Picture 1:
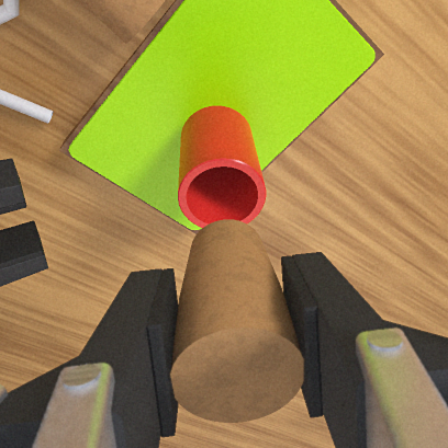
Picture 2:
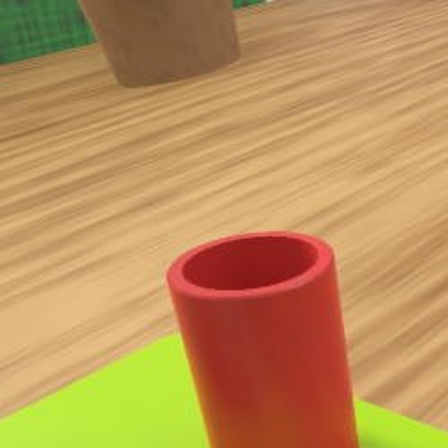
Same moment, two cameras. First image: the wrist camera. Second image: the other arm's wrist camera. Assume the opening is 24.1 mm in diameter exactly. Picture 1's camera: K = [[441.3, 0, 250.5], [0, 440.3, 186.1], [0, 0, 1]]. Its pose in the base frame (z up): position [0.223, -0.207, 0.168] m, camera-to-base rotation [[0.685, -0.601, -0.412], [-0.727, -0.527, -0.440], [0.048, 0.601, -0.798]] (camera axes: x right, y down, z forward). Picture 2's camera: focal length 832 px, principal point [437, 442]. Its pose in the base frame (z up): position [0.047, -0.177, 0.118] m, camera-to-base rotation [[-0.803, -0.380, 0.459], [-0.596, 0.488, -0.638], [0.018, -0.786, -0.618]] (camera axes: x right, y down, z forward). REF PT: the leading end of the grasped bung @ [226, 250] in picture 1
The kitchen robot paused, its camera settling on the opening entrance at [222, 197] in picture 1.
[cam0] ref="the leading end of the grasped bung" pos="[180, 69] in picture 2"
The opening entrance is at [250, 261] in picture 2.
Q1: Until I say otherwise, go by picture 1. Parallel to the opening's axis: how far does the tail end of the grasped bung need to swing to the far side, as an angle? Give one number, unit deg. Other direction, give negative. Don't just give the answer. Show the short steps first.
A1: Tip at [226, 250]
30 mm back along its center line: [234, 333]
If it were straight, that would be at [235, 344]
The difference has a component of 10.2 px to the near side
At about 3.07 px/mm, that's 10.2 / 3.07 = 3.3 mm
Its tail end leans asin(3.3 / 30) = 6° that way, so its tip points to the far side
So: 6
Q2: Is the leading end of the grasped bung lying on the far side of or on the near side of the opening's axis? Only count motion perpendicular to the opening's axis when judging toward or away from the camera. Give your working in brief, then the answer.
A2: Picture 1: tip at [226, 250], opening at [222, 197]
Picture 2: tip at [180, 69], opening at [250, 261]
Let g be the gap along the axis, d the offset away from picture 1's camera, and s the offset to the right in picture 1
s ≈ -0.2 mm
In picture 1 it looks 14.2 mm out along the axis: 0.57 g + 0.82 d = 14.2
In picture 2 it looks 30.1 mm out along the axis: 0.93 g - 0.04 d + 0.37 s = 30.1
Solving: g = 32.2 mm, d = -5.1 mm
So: Near side
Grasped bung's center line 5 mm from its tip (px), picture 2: [168, 34]
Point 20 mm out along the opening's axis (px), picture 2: [228, 146]
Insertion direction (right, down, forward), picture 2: [0.05, 0.82, 0.58]
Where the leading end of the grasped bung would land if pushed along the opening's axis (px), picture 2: [222, 265]
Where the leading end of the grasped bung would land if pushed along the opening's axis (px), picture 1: [220, 185]
